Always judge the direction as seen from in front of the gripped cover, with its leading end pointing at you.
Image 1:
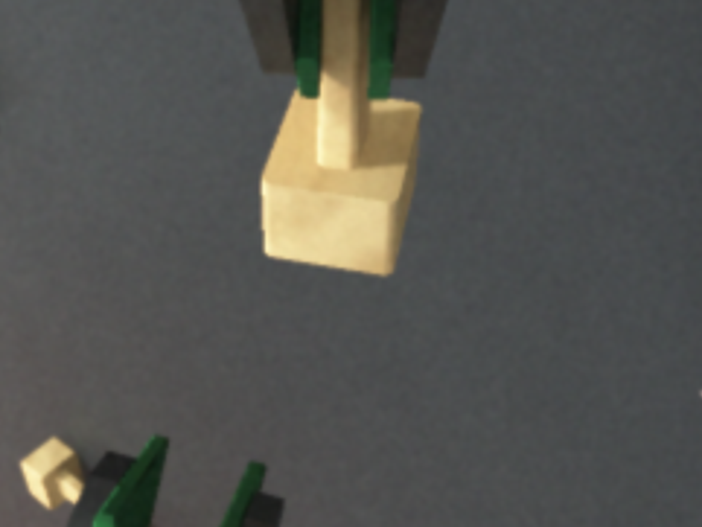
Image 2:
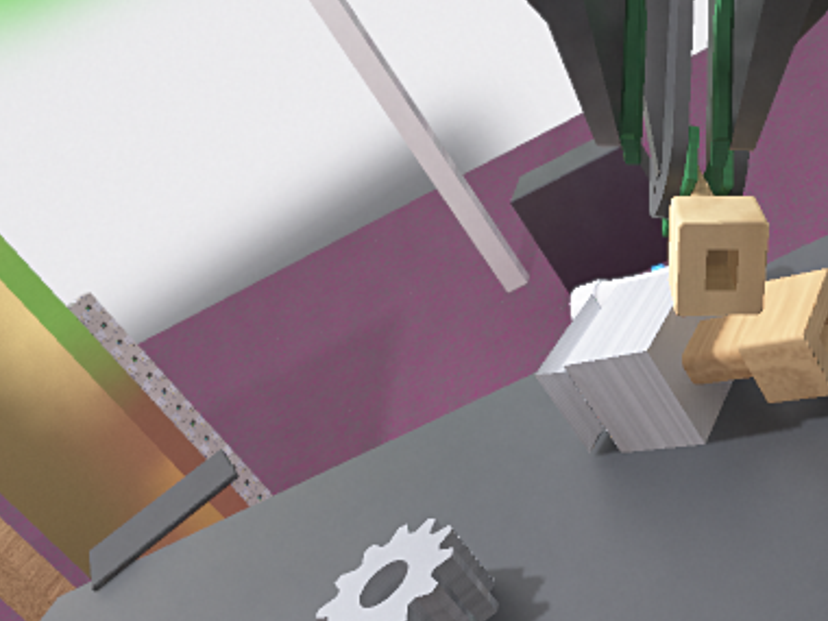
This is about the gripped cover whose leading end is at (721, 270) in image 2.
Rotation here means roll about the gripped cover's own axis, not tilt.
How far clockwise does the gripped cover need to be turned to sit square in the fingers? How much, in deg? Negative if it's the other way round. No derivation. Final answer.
+10
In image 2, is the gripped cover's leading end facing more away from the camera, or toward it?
Toward
